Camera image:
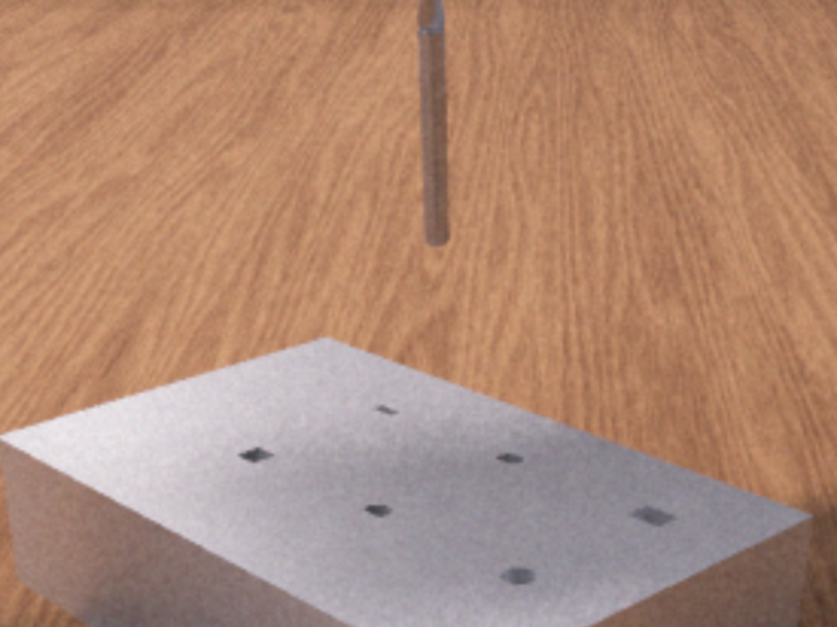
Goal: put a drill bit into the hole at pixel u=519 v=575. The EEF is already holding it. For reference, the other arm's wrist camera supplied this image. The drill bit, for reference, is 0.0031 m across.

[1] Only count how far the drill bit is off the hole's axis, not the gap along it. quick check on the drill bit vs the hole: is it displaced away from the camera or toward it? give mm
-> away from the camera, 19.1 mm
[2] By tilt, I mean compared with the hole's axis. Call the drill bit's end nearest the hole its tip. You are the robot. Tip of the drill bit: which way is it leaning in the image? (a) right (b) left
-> a
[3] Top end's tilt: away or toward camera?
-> toward
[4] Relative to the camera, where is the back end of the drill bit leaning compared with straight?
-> Toward the camera
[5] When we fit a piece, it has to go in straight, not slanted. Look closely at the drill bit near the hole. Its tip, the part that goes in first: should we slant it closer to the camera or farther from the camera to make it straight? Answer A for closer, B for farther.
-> A
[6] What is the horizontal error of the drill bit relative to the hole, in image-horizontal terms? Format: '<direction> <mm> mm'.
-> left 11.0 mm
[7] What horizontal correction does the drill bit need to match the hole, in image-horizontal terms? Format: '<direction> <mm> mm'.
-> right 11.0 mm
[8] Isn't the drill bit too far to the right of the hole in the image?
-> No
